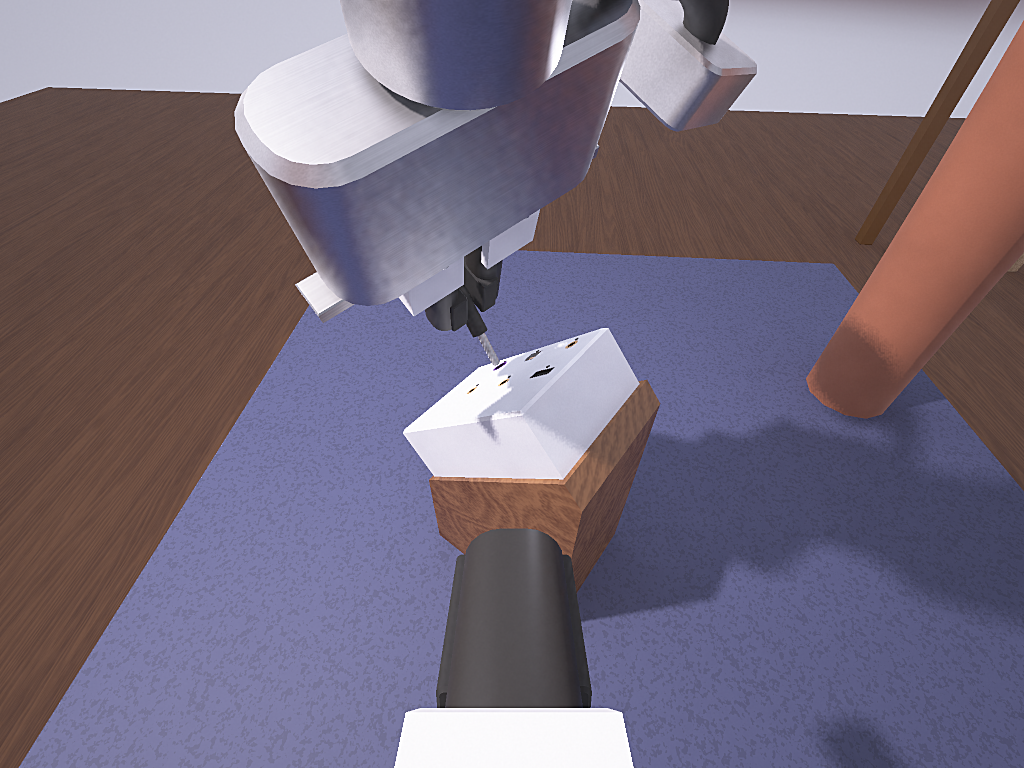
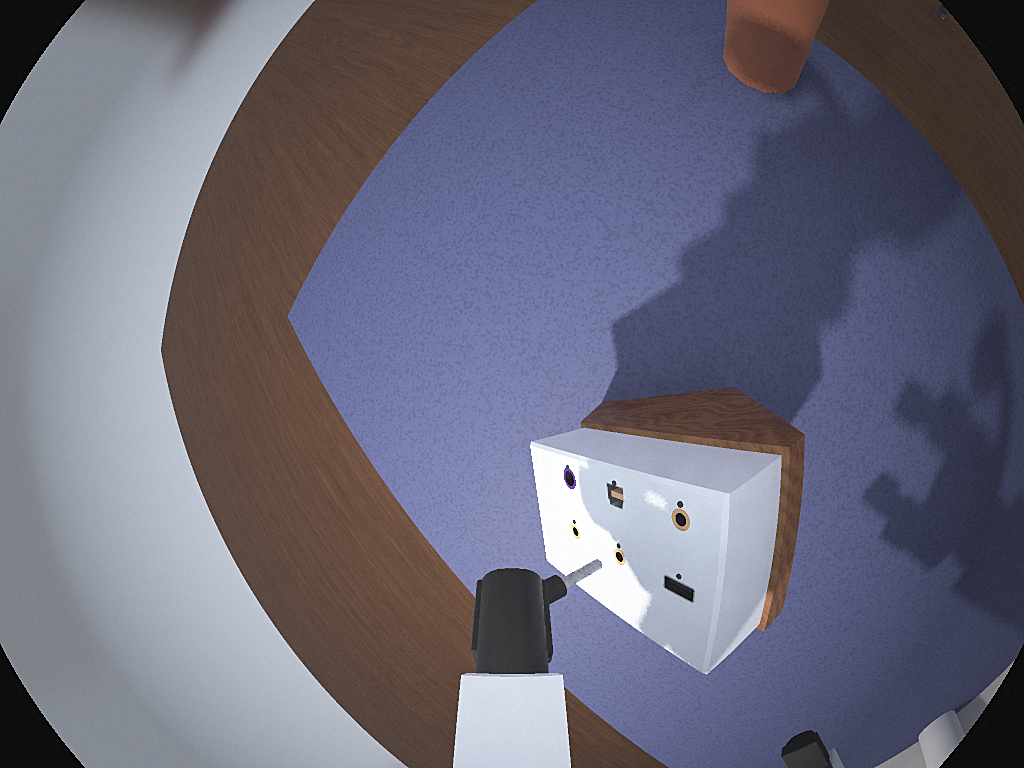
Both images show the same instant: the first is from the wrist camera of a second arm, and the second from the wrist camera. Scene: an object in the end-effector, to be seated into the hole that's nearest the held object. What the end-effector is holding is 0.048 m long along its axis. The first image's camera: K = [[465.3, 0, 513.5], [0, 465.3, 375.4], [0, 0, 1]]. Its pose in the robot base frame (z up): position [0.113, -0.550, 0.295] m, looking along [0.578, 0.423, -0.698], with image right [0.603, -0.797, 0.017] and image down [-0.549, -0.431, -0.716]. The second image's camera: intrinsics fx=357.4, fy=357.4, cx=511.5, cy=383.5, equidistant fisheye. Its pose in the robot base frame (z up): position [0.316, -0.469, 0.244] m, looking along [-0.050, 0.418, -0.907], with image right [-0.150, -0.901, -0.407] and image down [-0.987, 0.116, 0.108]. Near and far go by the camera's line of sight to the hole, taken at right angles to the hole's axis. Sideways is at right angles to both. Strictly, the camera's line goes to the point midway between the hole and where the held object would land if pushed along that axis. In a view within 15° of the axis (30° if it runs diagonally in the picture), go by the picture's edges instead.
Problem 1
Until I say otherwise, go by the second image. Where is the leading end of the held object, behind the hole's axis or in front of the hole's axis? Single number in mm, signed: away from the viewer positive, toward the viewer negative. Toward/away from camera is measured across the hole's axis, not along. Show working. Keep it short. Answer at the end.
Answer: The second image: tip at [599, 563], hole at [619, 556]
The first image: tip at [496, 364], hole at [503, 382]
Let g be the gap along the axis, d the offset away from the second image's camera, and s the offset downward in the second image
s ≈ -1.1 mm
In the second image it looks 7.1 mm out along the axis: 0.86 g + 0.52 d = 7.1
In the first image it looks 2.1 mm across the axis (right is positive): -0.96 d - 0.28 s = 2.1
Solving: g = 9.4 mm, d = -1.9 mm
Final answer: -1.9
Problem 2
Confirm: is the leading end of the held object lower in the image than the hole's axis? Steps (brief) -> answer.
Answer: Tip at [599, 563], hole at [619, 556]
Gap along the axis ≈ 9.5 mm
Pushed straight in, it lands at [620, 552]
Its miss has a component of 3.0 px toward the top of the picture
Scale that way ≈ 2.62 px/mm
Offset = 3.0 / 2.62 = 1.1 mm
Final answer: No
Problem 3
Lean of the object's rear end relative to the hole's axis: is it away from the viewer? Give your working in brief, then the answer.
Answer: Tip at [599, 563]
20 mm back along its center line: [554, 588]
If it were straight, that would be at [550, 585]
The difference has a component of 2.1 px toward the viewer
At about 1.06 px/mm, that's 2.1 / 1.06 = 2.0 mm
Its rear end leans asin(2.0 / 20) = 6° that way, so its tip points away from the viewer
Final answer: No
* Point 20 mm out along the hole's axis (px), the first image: [482, 349]
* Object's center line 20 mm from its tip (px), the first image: [478, 329]
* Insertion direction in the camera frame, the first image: [0.52, 0.82, 0.24]
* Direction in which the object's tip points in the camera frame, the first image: [0.44, 0.84, 0.33]
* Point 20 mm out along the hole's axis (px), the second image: [573, 578]
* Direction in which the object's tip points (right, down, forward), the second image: [0.85, -0.15, 0.51]
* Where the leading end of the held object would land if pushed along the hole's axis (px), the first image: [506, 380]
